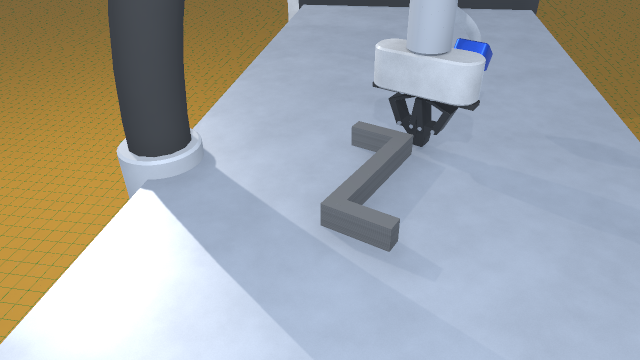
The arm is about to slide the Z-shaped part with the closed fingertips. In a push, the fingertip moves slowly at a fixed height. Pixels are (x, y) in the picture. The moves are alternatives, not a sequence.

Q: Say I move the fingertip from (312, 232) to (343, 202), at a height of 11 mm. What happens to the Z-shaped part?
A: It slides along with almost no turn.

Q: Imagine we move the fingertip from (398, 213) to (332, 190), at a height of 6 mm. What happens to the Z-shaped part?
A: It slides, and turns clockwise by about 30° (seen from above).

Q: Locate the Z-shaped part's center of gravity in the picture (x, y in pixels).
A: (371, 175)

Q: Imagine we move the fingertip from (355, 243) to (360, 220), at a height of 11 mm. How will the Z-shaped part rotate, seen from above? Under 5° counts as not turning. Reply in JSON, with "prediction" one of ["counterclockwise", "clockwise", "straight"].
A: {"prediction": "straight"}

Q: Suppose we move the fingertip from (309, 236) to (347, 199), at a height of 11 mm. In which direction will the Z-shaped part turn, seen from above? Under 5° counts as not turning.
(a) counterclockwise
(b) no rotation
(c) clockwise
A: b

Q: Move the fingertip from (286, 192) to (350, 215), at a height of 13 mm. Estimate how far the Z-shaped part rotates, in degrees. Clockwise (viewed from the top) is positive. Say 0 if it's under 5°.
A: -18

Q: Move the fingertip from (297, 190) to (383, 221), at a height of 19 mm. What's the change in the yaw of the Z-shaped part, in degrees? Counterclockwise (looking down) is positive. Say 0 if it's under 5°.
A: 30

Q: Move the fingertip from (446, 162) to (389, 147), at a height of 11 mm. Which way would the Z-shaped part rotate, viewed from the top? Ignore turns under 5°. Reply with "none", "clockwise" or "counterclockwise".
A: counterclockwise

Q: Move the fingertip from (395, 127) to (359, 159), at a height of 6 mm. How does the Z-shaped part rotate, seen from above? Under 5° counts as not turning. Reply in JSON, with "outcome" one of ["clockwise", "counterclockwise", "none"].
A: {"outcome": "counterclockwise"}
